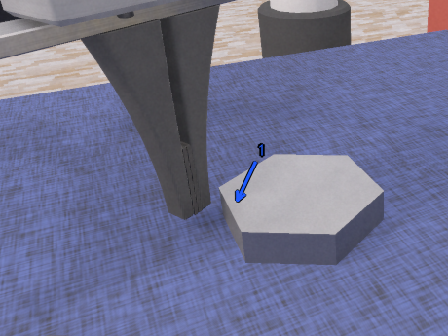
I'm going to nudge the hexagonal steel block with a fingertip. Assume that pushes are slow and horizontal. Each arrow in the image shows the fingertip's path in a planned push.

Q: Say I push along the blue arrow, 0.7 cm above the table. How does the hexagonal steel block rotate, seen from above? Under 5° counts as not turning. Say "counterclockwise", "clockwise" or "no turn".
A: counterclockwise
